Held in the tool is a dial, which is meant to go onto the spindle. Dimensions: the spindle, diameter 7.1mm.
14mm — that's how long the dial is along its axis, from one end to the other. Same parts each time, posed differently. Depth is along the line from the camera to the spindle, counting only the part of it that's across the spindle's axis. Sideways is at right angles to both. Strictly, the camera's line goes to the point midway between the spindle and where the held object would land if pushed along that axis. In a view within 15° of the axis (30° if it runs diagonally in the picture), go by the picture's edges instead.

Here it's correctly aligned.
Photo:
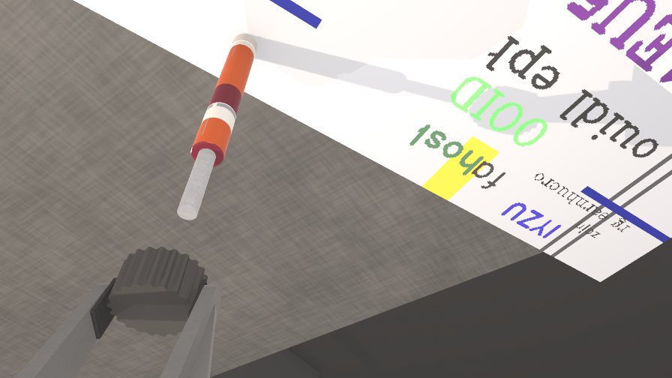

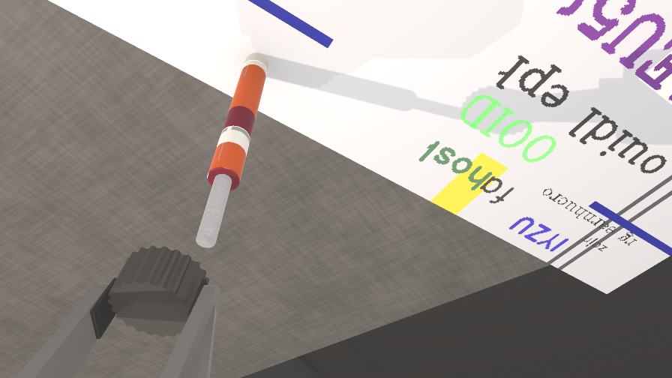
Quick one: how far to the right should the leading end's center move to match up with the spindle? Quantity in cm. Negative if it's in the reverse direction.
+0.84
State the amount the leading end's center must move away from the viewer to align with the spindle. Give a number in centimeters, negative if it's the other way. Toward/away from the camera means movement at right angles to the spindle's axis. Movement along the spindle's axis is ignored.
+0.58
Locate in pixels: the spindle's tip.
(205, 241)

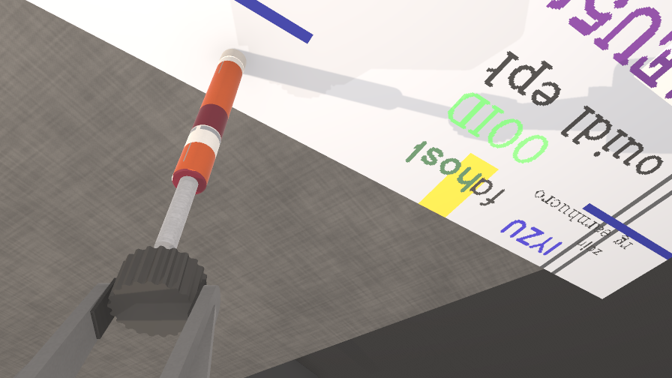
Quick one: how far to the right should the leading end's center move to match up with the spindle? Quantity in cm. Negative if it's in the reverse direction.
-0.28
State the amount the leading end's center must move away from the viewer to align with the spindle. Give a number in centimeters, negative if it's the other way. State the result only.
+0.25
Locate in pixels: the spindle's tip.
(164, 248)

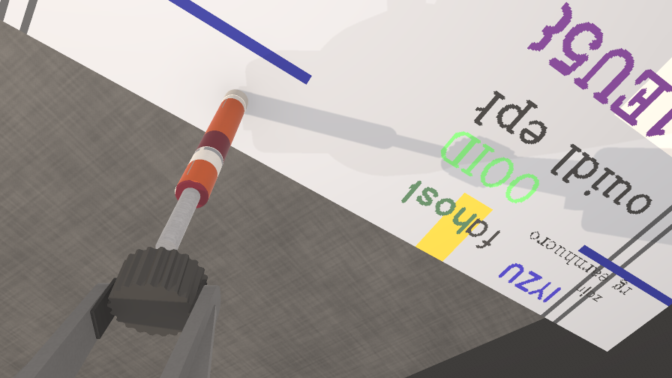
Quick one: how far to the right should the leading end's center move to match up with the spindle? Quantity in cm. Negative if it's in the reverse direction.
-0.34
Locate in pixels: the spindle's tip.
(166, 248)
